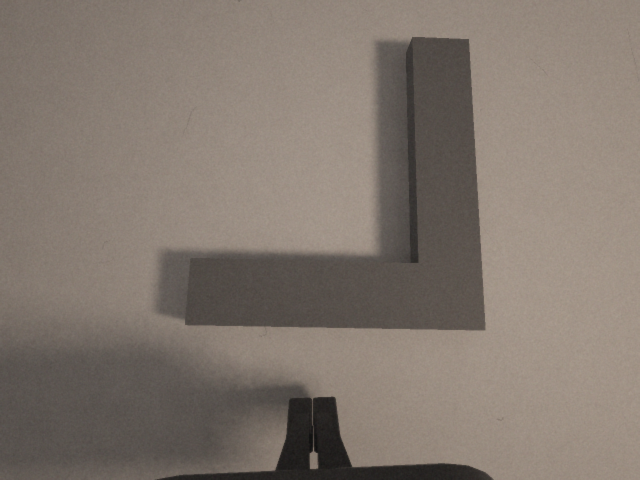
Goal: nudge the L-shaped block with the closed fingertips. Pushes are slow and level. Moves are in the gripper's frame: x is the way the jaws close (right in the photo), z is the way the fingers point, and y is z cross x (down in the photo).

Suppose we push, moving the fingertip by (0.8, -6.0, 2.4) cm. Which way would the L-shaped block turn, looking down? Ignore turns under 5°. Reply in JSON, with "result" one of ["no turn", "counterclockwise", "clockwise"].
{"result": "clockwise"}

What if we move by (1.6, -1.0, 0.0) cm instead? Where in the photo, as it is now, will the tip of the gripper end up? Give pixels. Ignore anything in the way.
(351, 382)
